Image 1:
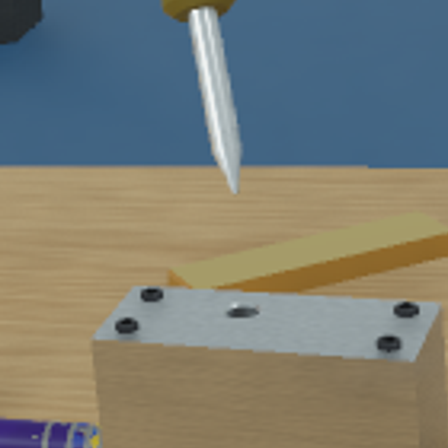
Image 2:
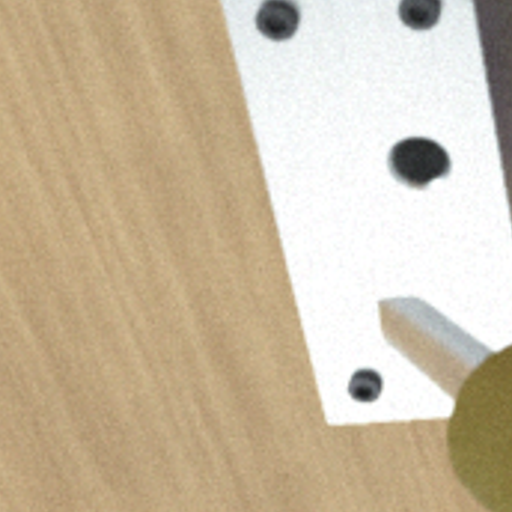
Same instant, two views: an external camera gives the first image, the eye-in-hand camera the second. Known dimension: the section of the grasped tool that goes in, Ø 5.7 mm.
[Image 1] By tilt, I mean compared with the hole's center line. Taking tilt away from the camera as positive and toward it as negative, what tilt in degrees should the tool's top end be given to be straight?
-34°
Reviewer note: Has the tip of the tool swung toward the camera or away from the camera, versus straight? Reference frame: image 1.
The tip has swung 34° toward the camera.
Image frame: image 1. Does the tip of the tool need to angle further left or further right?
Further left
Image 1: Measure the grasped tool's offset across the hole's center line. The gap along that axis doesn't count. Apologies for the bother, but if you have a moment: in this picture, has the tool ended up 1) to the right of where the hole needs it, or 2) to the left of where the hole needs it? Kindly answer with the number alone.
1
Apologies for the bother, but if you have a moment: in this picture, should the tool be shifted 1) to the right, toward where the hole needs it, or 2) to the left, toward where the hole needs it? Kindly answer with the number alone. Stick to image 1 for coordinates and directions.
2
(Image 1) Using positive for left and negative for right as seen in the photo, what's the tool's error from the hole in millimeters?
-0.7 mm
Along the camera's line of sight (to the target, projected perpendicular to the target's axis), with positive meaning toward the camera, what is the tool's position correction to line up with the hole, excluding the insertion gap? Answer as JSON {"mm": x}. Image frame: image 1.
{"mm": -0.7}
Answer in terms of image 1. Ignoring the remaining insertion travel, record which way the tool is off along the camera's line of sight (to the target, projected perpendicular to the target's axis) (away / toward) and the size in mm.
Toward, 0.7 mm
